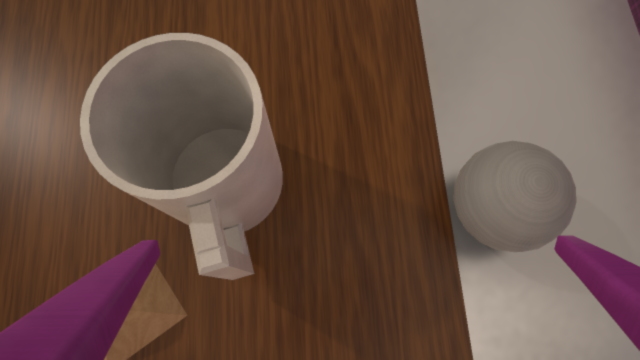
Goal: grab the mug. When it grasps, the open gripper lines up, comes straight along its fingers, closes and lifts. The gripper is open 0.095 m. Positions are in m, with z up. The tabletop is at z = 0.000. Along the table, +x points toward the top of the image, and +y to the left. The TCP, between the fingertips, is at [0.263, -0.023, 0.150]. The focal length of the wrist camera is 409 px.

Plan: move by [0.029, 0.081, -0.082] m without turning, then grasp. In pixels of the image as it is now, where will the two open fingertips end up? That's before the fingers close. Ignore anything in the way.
[52, 202] and [264, 199]

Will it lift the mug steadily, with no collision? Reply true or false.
true

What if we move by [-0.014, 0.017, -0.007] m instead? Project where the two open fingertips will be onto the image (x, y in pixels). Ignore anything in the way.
[93, 307] and [478, 302]

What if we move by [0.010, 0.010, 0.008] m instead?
[105, 197] and [525, 192]

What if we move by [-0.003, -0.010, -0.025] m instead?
[223, 267] and [545, 263]

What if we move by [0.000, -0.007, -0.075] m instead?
[244, 266] and [471, 264]

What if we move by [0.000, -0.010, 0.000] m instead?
[199, 247] and [595, 242]

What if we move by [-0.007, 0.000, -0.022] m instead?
[184, 280] and [516, 276]

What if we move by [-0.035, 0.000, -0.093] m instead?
[230, 350] and [448, 347]
